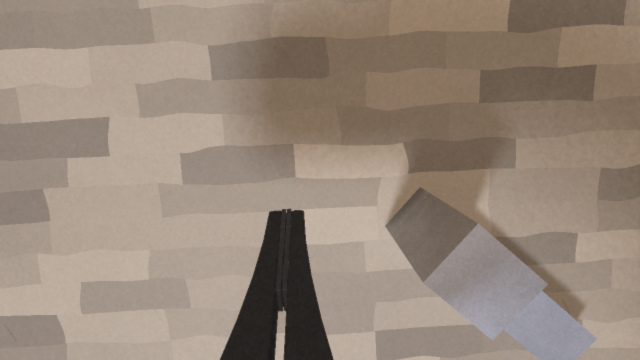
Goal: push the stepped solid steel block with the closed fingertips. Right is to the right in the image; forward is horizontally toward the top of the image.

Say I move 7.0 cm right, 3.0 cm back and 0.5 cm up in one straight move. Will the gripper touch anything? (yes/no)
yes

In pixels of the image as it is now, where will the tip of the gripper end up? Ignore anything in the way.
[488, 304]

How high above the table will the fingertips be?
6.2 cm
